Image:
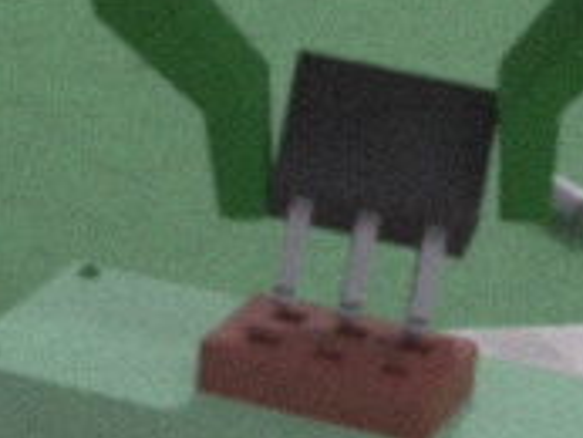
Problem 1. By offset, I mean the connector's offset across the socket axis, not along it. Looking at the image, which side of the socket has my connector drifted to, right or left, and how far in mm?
Right, 1.1 mm
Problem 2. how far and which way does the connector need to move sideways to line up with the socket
1.1 mm left
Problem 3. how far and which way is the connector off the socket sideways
1.1 mm right
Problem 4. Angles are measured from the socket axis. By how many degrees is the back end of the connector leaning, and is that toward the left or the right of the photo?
6°, toward the right.
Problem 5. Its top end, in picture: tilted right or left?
right
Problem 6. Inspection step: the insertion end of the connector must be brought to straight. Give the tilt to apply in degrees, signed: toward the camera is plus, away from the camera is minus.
-34°
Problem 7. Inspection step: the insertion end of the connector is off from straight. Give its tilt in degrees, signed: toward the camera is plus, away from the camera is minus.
34°
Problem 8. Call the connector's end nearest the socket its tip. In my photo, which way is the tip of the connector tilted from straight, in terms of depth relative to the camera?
Toward the camera
